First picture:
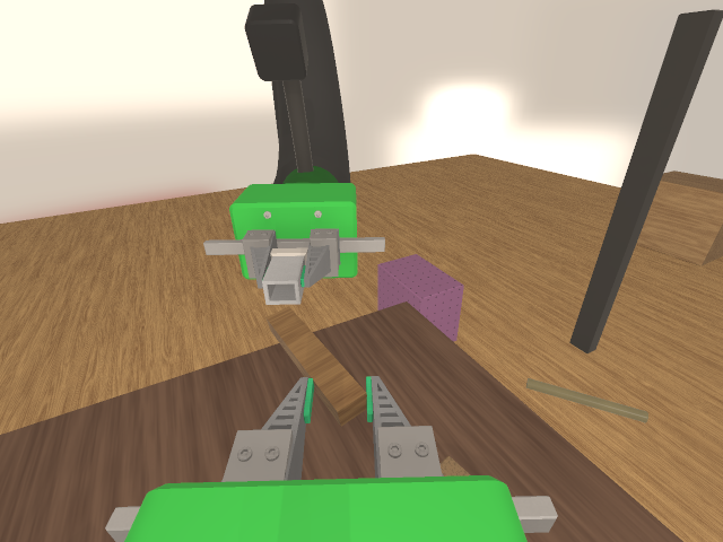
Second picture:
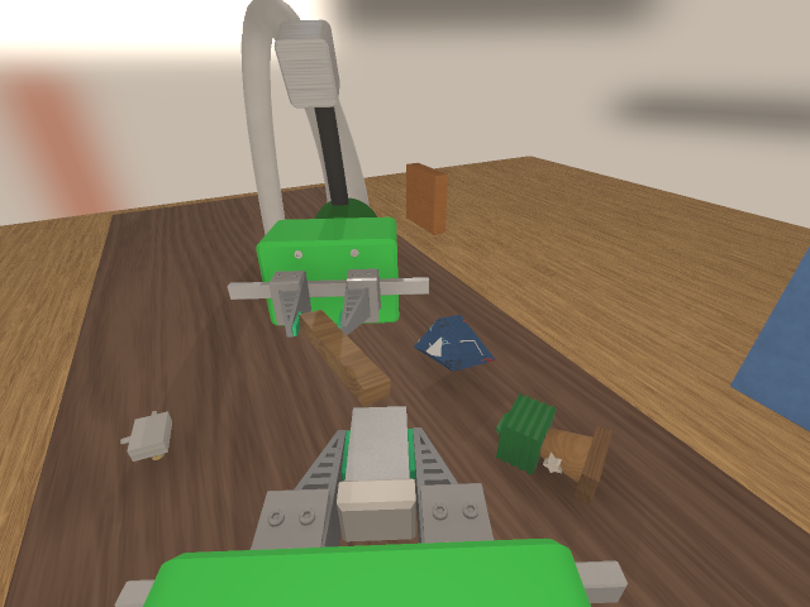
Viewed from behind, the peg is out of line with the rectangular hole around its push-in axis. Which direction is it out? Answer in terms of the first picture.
Counterclockwise
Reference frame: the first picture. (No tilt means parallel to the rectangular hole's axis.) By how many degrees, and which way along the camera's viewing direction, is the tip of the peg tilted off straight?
14° away from the camera
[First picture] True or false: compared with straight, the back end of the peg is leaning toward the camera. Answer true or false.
true
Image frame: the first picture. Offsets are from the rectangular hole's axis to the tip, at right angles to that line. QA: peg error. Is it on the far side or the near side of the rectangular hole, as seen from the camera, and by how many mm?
Far side, 3 mm
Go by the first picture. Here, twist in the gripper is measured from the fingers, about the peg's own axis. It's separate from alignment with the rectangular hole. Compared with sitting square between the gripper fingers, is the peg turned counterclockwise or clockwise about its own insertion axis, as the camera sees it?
Counterclockwise
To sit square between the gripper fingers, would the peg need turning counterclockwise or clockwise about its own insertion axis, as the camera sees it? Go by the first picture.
Clockwise
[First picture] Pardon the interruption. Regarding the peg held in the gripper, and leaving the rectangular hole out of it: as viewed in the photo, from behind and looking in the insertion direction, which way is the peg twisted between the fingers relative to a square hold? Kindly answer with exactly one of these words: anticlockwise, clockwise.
anticlockwise
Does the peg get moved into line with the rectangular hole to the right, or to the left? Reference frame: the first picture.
left
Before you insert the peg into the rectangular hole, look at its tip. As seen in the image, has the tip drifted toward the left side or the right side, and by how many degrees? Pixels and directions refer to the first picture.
The left side, 31 degrees
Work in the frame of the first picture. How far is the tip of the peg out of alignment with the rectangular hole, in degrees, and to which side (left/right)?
31 degrees, left
